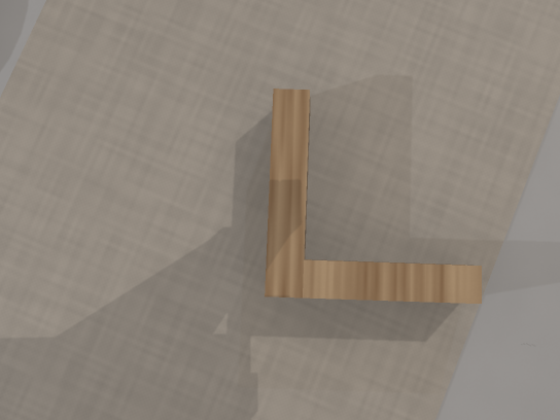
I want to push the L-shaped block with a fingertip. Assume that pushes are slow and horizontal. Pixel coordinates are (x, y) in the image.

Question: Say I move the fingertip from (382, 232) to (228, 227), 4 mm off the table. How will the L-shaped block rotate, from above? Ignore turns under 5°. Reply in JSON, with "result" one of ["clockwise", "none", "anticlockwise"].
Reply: {"result": "none"}

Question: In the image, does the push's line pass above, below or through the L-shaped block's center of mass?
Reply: Through it

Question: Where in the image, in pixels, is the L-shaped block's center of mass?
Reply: (334, 233)

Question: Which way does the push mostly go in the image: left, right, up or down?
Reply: left
